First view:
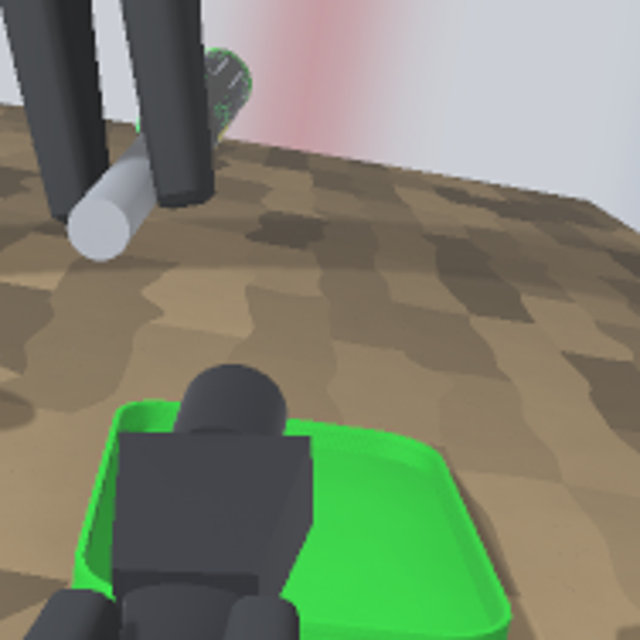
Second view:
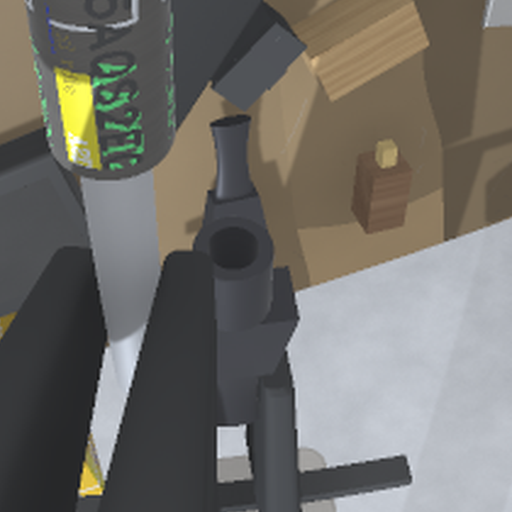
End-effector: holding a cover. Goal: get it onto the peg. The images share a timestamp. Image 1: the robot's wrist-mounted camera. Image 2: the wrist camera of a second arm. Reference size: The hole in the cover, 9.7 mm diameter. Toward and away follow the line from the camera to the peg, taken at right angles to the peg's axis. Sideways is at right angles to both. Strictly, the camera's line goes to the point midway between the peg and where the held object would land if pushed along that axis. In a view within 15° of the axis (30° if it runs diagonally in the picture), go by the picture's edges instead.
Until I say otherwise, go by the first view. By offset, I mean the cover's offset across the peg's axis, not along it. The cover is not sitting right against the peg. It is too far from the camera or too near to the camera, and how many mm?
Too far from the camera, by 14.2 mm.

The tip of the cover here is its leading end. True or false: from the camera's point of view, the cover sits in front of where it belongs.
False

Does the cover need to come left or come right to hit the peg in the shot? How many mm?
Left, 28.7 mm

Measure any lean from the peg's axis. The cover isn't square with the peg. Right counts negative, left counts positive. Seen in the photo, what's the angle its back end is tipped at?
-2°

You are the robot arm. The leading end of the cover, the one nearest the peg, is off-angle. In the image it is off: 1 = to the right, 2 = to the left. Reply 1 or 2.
2

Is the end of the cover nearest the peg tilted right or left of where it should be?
left
